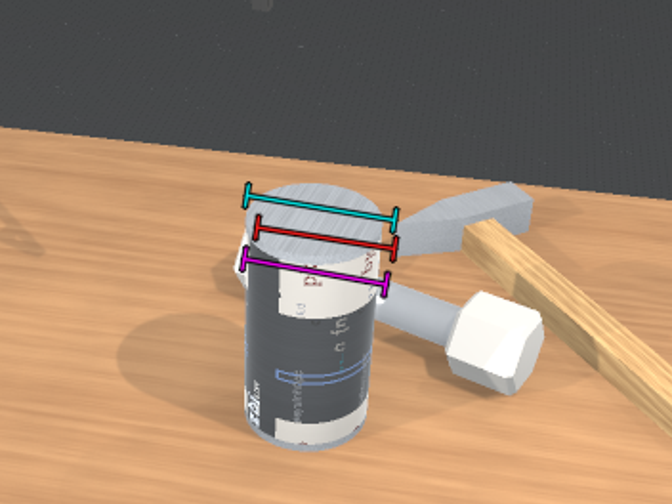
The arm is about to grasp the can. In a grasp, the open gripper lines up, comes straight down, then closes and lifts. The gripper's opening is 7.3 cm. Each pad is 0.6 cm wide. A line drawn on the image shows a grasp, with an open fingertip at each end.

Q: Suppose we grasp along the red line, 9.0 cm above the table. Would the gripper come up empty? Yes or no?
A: Yes
